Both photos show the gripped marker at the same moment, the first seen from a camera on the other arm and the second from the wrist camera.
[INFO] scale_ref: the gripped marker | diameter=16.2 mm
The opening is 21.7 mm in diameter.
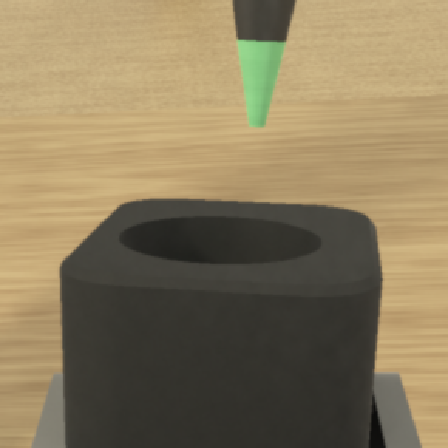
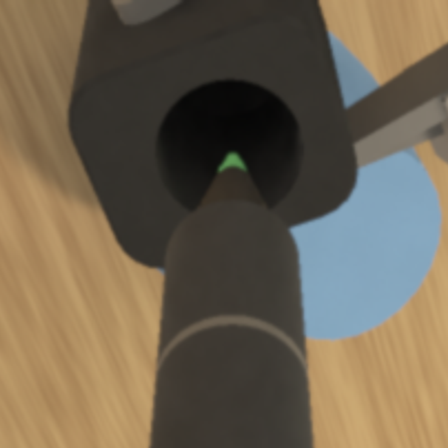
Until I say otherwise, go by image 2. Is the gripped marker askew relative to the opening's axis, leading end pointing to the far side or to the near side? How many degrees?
1° to the far side

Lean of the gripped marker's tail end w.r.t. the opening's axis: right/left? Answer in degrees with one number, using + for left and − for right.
1

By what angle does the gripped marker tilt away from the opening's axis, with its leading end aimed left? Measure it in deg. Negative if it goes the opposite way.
-1

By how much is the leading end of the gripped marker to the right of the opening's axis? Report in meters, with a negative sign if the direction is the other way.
0.0004

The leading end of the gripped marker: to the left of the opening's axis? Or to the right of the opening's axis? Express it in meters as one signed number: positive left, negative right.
-0.0004

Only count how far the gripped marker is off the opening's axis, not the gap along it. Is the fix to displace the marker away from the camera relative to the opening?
Yes

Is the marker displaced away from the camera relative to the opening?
No
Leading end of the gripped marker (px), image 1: (256, 126)
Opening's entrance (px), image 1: (220, 238)
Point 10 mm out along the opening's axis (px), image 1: (223, 142)
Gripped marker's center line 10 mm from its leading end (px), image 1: (262, 21)
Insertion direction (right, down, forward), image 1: [-0.02, 0.93, 0.37]
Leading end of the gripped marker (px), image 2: (233, 159)
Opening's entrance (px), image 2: (229, 152)
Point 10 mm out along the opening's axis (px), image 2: (230, 180)
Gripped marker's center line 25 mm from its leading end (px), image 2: (232, 236)
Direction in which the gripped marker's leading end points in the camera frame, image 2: [0.01, -0.60, 0.80]
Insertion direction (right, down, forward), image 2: [-0.02, -0.61, 0.80]
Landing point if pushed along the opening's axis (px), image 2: (231, 126)
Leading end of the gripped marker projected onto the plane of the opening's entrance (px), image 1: (252, 243)

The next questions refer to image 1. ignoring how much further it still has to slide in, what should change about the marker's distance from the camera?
make it farther

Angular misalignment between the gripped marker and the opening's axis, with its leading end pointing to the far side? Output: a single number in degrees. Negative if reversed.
-1
